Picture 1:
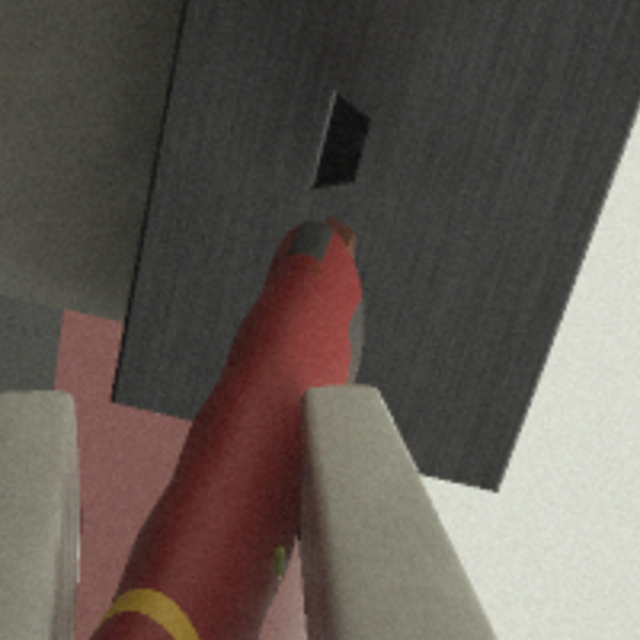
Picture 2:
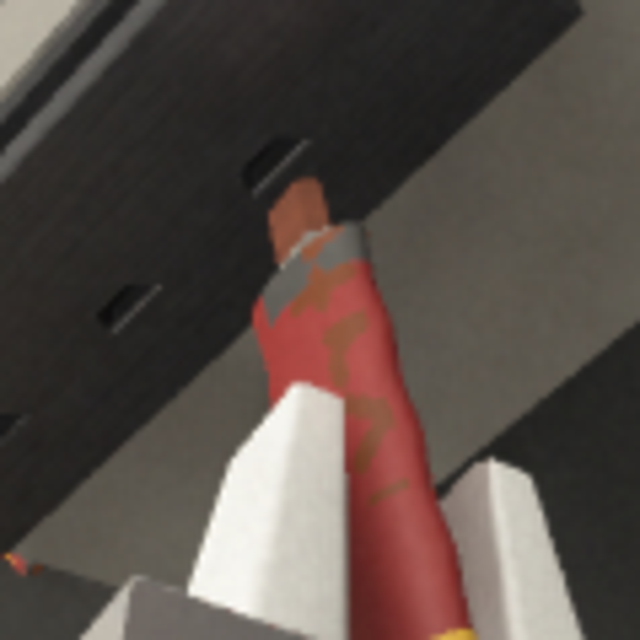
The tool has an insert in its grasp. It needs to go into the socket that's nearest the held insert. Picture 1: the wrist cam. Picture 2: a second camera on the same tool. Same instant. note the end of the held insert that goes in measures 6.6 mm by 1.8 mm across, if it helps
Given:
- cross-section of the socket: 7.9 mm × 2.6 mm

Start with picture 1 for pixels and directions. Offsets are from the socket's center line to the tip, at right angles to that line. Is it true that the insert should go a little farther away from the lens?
No

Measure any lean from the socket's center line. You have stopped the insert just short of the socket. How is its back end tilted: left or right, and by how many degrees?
Left, 9°

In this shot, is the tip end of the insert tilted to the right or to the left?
It's tilted to the right.

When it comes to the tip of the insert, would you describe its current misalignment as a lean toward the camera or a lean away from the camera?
Away

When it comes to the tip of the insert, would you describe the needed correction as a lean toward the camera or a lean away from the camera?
Toward

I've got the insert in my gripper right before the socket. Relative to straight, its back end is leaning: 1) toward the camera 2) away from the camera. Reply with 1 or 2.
1

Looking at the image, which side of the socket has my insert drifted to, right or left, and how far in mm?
Right, 0.9 mm

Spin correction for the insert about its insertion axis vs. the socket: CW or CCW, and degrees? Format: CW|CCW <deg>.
CW 10

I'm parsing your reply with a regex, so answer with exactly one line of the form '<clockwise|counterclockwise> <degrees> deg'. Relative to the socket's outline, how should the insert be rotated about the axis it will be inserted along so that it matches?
clockwise 10 deg

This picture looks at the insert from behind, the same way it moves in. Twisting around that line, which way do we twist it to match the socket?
Clockwise.
